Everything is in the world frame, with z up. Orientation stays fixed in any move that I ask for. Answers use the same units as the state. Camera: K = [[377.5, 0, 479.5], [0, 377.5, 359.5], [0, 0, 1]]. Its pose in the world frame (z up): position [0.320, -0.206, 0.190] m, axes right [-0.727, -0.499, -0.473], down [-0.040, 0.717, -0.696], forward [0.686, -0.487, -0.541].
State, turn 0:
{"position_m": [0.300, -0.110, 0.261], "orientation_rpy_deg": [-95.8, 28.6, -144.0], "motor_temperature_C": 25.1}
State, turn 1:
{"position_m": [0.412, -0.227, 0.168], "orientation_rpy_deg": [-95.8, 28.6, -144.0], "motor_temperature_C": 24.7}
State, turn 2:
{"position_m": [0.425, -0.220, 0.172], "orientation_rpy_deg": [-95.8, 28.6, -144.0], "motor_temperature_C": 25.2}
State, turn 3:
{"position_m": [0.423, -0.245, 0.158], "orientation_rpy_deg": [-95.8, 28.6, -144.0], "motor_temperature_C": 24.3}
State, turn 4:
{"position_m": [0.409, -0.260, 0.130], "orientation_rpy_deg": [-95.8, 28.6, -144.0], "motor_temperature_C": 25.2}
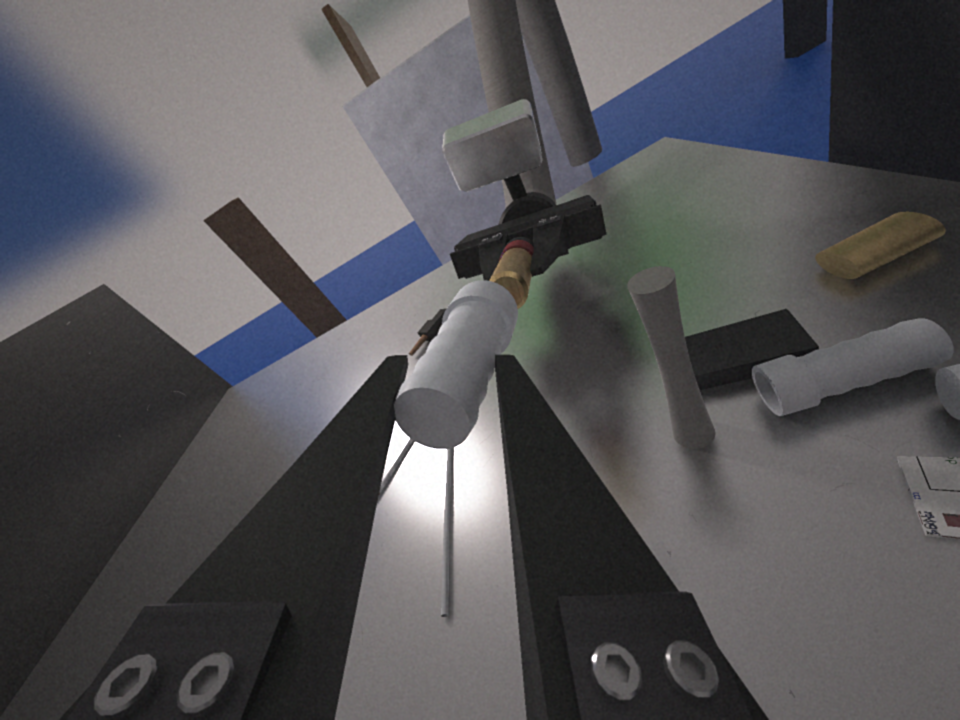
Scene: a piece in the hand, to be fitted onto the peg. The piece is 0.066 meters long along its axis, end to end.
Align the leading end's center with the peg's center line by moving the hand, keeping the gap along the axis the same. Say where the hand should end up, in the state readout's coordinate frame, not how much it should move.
[0.405, -0.261, 0.126]
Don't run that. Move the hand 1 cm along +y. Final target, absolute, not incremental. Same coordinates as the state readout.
[0.409, -0.250, 0.130]
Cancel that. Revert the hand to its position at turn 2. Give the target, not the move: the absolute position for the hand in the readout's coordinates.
[0.425, -0.220, 0.172]
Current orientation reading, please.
[-95.8, 28.6, -144.0]
